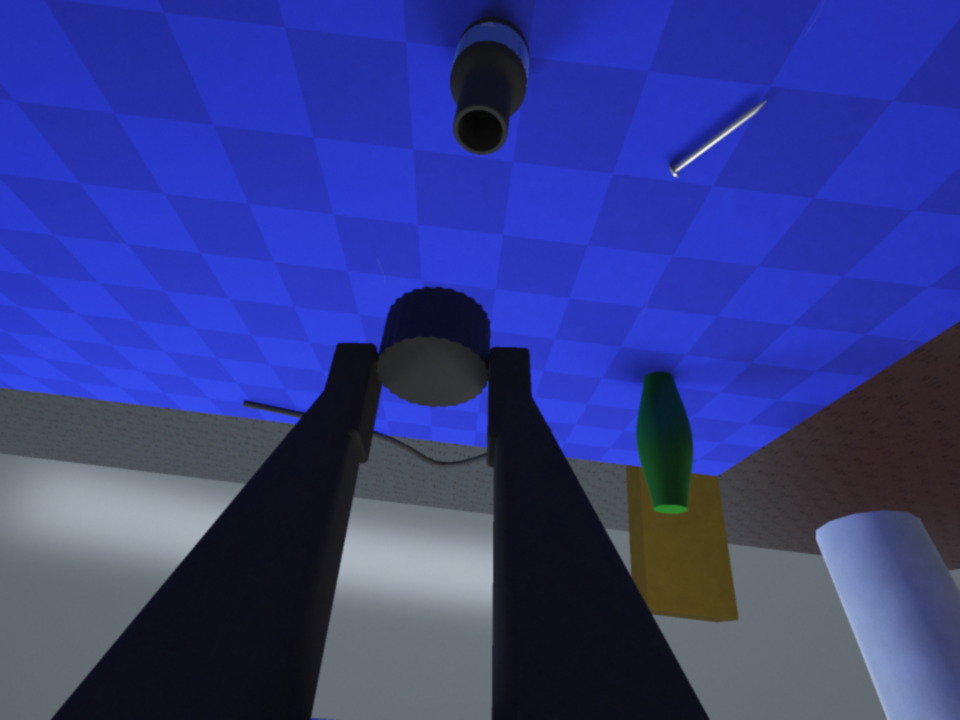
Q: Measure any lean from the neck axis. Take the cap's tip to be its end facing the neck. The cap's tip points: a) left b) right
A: a

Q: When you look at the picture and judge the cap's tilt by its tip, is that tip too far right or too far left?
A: The tip is too far left.

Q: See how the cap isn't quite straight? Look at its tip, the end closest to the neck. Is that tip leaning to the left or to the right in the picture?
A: Left

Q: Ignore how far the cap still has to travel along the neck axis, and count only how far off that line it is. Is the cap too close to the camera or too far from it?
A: Too far

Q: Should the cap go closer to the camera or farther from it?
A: Closer

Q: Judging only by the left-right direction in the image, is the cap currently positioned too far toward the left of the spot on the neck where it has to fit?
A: Yes

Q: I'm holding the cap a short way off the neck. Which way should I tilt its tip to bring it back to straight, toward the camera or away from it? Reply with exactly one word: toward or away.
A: toward
